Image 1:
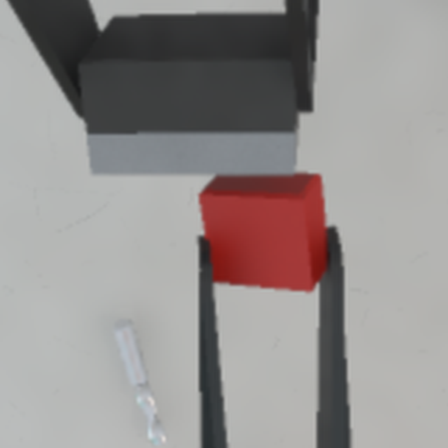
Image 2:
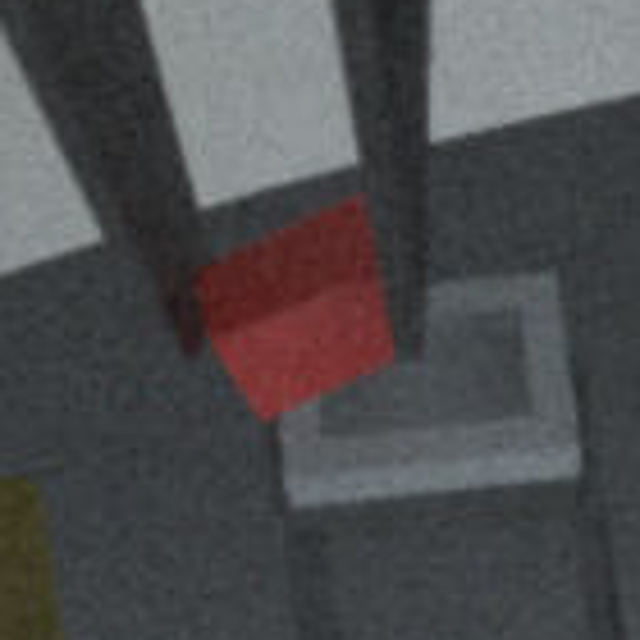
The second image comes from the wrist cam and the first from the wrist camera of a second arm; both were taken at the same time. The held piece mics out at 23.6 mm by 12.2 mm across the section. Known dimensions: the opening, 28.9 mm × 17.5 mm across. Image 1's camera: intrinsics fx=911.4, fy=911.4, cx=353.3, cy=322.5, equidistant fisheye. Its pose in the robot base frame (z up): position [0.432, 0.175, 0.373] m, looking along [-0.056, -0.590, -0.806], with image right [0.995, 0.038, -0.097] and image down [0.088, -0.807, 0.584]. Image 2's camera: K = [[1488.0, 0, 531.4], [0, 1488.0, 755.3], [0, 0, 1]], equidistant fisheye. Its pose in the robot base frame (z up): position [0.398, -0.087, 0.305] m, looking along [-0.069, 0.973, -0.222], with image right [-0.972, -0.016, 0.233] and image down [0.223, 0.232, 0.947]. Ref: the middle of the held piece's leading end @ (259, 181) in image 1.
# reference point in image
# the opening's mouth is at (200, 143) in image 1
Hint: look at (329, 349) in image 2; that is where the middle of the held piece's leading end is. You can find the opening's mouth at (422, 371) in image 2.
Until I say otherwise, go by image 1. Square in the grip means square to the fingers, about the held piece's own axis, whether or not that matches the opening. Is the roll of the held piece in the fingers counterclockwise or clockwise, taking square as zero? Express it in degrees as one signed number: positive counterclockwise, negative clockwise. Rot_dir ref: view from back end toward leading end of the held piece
26.2

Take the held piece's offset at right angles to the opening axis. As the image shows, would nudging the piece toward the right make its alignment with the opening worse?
Yes

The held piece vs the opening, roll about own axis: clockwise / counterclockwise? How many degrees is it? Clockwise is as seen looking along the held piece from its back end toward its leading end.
17.7 deg counterclockwise

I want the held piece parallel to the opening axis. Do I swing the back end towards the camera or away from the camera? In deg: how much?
4.0 deg away

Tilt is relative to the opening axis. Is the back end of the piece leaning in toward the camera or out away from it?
toward
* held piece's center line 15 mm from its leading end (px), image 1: (267, 243)
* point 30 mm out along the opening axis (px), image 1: (208, 265)
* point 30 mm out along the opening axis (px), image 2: (407, 254)
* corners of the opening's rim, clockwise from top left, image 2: (315, 329), (519, 307), (534, 416), (322, 439)
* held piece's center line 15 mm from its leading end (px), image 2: (303, 298)
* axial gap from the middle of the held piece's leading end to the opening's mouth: 8.8 mm
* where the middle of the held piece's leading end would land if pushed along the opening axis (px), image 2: (336, 379)
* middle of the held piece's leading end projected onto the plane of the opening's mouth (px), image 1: (258, 143)
